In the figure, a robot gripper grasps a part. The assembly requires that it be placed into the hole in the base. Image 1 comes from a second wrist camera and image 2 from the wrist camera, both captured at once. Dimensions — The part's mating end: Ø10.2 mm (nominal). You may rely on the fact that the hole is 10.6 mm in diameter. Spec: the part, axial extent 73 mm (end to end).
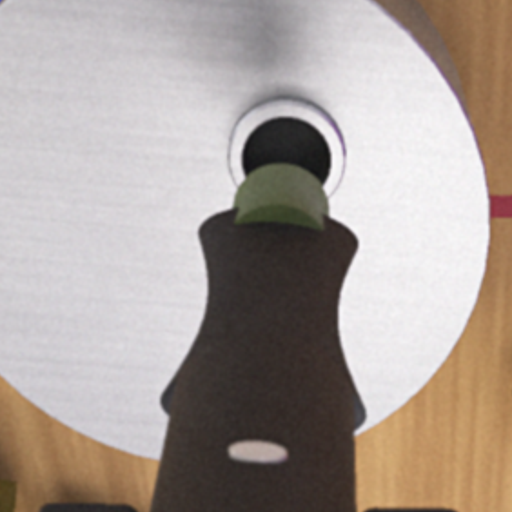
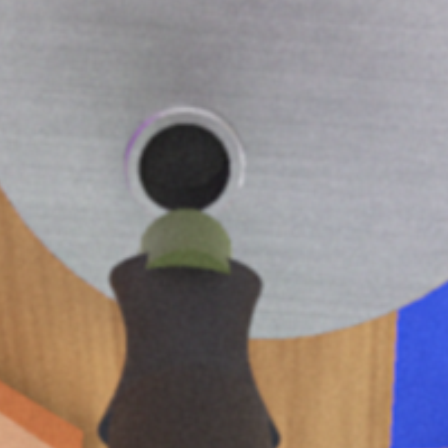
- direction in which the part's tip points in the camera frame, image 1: [0.02, -0.62, 0.79]
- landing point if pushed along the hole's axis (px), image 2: [183, 186]
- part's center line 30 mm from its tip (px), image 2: [188, 399]
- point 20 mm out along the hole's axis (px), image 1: [279, 237]
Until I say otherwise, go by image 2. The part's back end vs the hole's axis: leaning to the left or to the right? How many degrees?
0°
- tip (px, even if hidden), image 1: [281, 208]
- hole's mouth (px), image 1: [286, 161]
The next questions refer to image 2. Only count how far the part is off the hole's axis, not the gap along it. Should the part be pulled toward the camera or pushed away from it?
pulled
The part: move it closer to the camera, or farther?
Closer
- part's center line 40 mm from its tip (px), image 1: [260, 441]
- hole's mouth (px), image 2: [184, 169]
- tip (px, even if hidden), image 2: [185, 252]
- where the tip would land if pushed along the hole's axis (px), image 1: [287, 144]
